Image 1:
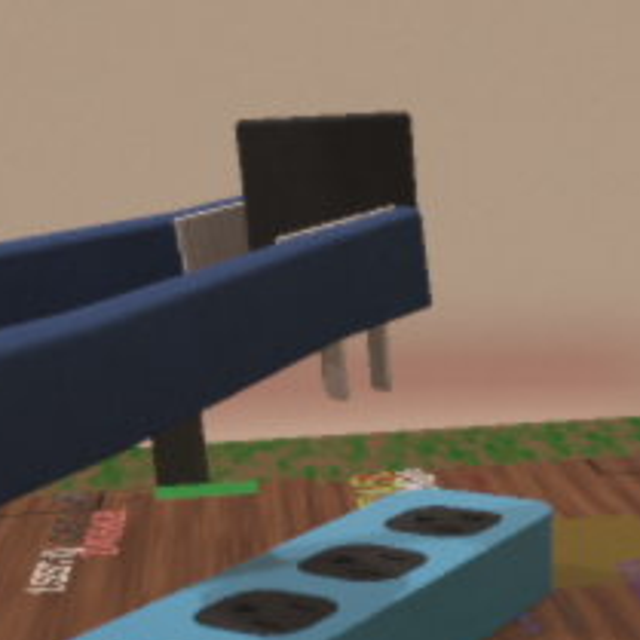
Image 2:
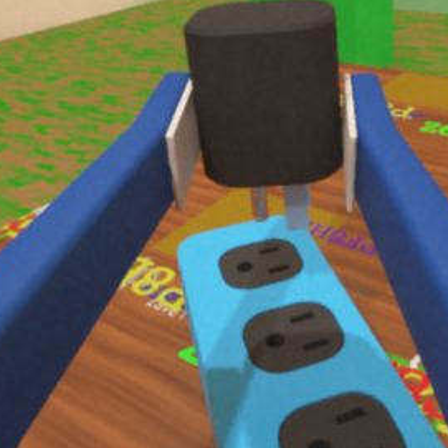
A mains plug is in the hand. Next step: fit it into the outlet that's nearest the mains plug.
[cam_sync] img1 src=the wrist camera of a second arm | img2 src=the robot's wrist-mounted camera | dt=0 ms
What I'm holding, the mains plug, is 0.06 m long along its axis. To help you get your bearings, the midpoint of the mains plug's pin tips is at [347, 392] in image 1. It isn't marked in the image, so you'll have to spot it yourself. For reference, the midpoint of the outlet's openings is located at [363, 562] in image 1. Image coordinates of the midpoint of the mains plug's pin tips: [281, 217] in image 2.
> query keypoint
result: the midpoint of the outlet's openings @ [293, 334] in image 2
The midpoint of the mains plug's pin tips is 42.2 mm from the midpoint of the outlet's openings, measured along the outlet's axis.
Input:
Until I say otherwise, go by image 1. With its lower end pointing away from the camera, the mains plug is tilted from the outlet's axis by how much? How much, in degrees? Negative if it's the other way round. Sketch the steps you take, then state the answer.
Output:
If it were straight, the mains plug would be seen about 79° from end-on
It's seen about 80° from end-on
Its rear end leans 80 - 79 = 1° further from the camera, so its lower end points nearer to the camera
So: -1
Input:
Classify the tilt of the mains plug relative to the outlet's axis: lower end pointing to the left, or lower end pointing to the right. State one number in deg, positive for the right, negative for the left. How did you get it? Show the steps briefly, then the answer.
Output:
Lower end at [347, 392]
50 mm back along its center line: [326, 165]
If it were straight, that would be at [332, 165]
The difference has a component of 5.8 px to the left
At about 4.5 px/mm, that's 5.8 / 4.5 = 1.3 mm
Its rear end leans asin(1.3 / 50) = 1° that way, so its lower end points to the right
So: 1
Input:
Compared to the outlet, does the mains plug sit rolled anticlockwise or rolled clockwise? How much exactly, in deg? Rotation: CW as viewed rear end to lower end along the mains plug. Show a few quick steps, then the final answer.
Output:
Across its lower end, its midline runs from [323, 397] to [371, 387]
Matched to the outlet, that would run from [331, 398] to [364, 386]
So it's rolled about 20° clockwise
So: clockwise, 20°
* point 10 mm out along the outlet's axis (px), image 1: [360, 523]
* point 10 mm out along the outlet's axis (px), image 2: [291, 308]
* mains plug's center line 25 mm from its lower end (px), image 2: [273, 138]
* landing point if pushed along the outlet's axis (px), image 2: [290, 335]
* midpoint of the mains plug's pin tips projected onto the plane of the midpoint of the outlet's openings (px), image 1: [359, 561]
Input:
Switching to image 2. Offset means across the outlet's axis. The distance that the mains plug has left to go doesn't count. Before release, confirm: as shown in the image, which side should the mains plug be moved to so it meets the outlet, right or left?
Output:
Right
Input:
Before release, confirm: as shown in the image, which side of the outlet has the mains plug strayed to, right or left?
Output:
Left
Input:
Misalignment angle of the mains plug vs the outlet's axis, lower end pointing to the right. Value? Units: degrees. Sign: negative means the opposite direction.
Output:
1
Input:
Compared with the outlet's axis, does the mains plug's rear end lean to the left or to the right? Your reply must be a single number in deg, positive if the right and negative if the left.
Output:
-1
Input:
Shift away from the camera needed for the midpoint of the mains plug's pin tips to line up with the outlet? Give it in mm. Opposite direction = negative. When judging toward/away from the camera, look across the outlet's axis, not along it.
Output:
0.5
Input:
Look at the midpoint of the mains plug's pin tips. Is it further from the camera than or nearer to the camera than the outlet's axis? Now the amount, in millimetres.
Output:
nearer, 0.5 mm
